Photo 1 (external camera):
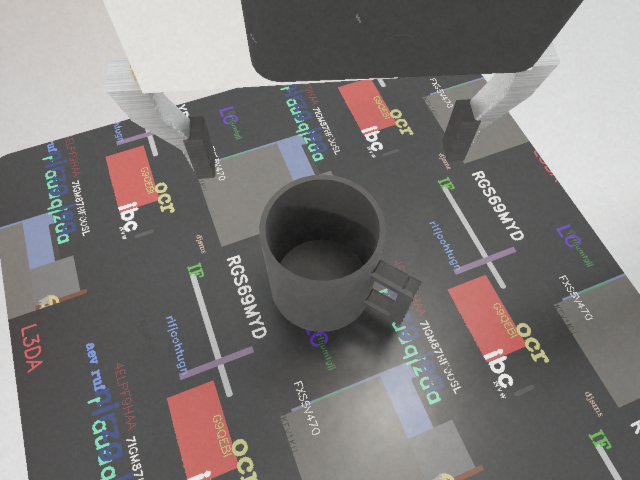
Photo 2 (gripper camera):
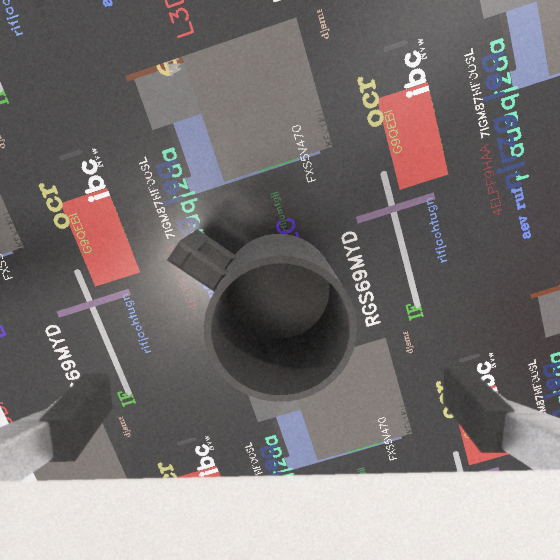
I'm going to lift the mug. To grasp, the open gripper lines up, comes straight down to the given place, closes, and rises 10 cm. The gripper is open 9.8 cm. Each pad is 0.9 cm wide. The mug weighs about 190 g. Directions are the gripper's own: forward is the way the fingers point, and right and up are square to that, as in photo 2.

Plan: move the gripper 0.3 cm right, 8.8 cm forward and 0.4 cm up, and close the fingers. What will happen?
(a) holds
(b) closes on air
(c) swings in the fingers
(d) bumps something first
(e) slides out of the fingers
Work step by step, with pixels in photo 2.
Open fingertips: (180, 299) and (382, 295)
Their height above the table: 8.0 cm
Way in: clear.
The fingers overlap it by 0.6 cm from their tips.
Width at the pads: 6.9 cm
Once gripped, the pads press on it about 10° from head-on.
Weight: about 190 g
Center of mass: (270, 298), 1.2 cm horizontally from the middle of where it's gripped
The pads can hold that.
Answer: a
